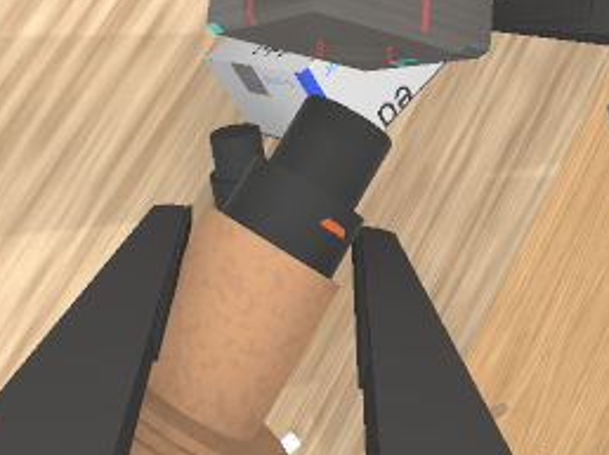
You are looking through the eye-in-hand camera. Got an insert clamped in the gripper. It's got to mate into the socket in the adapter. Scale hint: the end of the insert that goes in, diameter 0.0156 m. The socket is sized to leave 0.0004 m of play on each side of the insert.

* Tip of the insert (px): (350, 118)
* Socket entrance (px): (352, 51)
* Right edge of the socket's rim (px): (404, 55)
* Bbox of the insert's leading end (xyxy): [310, 94, 391, 143]
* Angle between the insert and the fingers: 56 degrees
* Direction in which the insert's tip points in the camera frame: [0.52, -0.84, 0.13]
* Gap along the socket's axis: 10.7 mm
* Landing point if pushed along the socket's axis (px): (356, 53)
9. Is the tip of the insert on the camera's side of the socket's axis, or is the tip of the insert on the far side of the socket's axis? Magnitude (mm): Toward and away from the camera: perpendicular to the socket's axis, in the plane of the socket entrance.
Far side, 1.5 mm
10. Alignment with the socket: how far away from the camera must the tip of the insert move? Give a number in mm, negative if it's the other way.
-1.5
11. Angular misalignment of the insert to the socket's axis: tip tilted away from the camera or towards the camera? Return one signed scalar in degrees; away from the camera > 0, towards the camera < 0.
4
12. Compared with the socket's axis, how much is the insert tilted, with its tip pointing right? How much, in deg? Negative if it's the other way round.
25
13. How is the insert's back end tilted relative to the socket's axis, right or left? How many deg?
Left, 25 degrees
